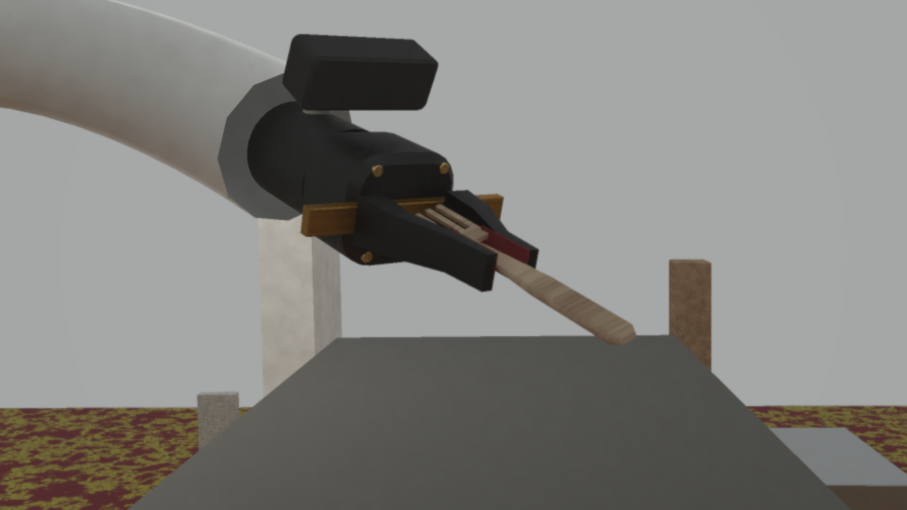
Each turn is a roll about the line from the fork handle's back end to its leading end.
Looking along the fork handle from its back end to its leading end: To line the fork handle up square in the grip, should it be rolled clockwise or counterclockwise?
counterclockwise
